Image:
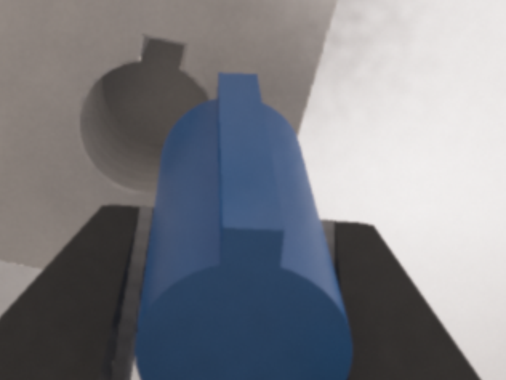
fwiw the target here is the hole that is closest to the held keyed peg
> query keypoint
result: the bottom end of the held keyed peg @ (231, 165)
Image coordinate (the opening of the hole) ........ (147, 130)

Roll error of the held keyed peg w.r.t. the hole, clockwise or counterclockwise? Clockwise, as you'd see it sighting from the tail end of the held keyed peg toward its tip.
Counterclockwise
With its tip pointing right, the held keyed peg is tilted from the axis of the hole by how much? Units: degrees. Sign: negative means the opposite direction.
-3
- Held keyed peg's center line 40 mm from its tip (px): (240, 327)
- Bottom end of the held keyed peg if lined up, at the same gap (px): (140, 150)
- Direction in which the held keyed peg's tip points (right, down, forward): [0.05, -0.48, 0.87]
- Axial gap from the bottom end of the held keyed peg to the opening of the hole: 7.9 mm
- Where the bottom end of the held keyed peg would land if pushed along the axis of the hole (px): (232, 144)
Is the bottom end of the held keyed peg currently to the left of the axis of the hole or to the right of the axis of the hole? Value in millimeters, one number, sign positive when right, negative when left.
12.5
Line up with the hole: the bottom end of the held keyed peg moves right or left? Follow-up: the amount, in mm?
Left, 12.5 mm
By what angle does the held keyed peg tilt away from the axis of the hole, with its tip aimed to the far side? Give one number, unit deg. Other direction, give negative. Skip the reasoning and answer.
1
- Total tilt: 3°
